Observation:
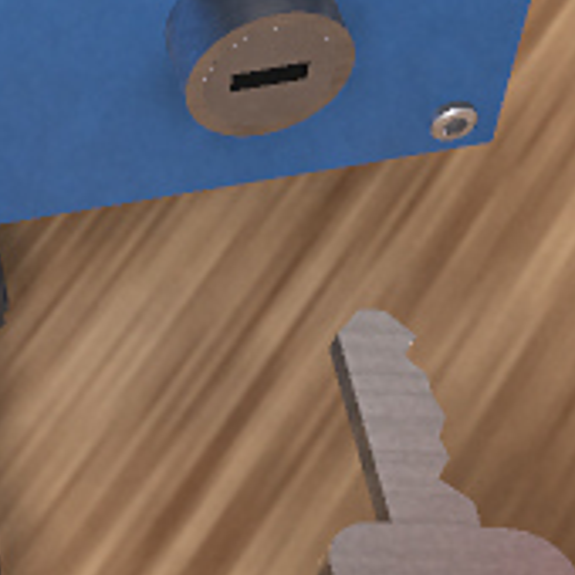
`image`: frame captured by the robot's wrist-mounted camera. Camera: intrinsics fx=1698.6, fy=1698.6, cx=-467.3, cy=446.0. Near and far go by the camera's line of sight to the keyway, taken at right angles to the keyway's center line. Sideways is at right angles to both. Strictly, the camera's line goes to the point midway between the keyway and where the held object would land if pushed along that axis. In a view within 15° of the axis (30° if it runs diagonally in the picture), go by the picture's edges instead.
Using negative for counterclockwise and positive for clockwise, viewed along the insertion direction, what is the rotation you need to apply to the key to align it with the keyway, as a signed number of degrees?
-14°
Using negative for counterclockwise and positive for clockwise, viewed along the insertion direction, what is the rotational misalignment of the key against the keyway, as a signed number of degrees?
+14°
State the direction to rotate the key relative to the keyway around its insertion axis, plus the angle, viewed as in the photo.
counterclockwise, 14°
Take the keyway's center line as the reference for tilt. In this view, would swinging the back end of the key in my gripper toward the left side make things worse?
Yes
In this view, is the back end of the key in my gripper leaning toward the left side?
Yes
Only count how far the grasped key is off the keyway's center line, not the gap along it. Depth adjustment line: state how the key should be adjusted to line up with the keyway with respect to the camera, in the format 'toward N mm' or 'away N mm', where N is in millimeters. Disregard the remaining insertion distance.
away 1 mm
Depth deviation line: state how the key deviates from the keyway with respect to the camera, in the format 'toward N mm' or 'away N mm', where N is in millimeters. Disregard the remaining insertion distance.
toward 1 mm
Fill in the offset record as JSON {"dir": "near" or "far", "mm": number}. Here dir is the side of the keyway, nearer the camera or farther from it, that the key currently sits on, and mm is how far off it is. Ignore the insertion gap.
{"dir": "near", "mm": 1}
